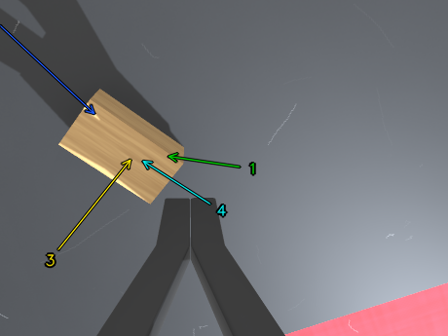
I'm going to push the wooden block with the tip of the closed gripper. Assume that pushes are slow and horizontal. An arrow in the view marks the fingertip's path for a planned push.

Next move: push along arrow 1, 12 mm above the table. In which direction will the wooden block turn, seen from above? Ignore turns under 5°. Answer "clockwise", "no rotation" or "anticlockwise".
no rotation

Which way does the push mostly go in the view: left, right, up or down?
left
